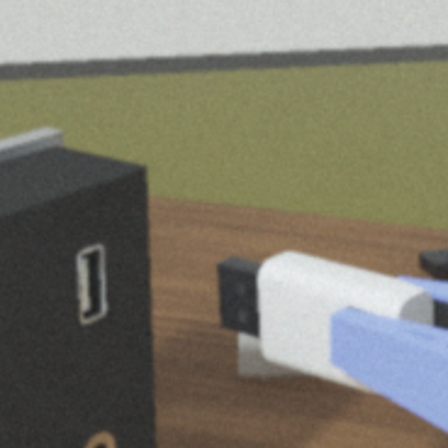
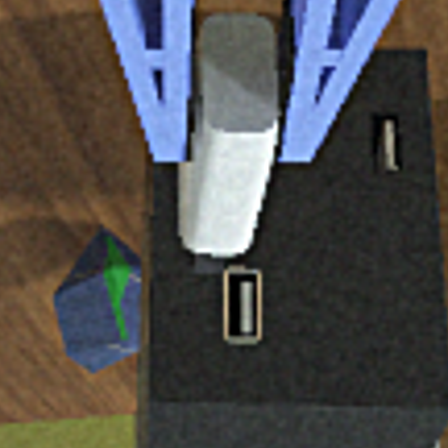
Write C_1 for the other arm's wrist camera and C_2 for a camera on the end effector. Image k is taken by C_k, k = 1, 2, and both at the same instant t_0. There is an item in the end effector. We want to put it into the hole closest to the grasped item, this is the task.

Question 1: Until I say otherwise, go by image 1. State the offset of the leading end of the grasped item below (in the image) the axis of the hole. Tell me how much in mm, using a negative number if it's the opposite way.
-4.9

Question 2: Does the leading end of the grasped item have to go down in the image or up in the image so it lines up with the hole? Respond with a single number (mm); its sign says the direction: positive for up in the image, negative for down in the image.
-4.9

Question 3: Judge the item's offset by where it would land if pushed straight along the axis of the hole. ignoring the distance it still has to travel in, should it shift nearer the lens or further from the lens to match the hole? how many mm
nearer the lens, 5.2 mm

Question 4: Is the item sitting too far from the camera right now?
Yes

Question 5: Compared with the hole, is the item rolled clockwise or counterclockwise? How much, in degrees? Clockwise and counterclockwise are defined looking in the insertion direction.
1.8 deg counterclockwise

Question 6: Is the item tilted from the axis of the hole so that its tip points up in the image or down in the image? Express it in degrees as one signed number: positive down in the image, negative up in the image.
-0.8

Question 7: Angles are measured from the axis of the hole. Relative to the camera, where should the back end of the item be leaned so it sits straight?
Away from the camera

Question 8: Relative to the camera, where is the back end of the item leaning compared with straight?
Toward the camera

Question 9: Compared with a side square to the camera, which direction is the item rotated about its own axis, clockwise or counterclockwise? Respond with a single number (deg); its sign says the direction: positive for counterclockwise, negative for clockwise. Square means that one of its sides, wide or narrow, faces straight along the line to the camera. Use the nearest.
+28.5
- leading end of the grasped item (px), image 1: (226, 291)
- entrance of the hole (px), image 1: (91, 284)
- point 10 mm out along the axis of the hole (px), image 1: (133, 295)
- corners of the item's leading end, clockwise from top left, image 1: (215, 262), (233, 255), (237, 319), (219, 327)
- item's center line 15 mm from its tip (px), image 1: (291, 309)
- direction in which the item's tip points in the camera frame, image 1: [-0.81, -0.16, 0.56]
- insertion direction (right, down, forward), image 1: [-0.84, -0.16, 0.51]
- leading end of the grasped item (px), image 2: (206, 239)
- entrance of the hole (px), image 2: (242, 304)
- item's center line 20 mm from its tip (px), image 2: (220, 168)
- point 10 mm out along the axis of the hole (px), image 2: (246, 276)
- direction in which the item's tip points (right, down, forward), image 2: [-0.05, 0.42, 0.91]
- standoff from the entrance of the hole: 25.5 mm
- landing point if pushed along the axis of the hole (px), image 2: (201, 314)
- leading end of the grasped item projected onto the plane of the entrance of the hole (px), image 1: (118, 262)
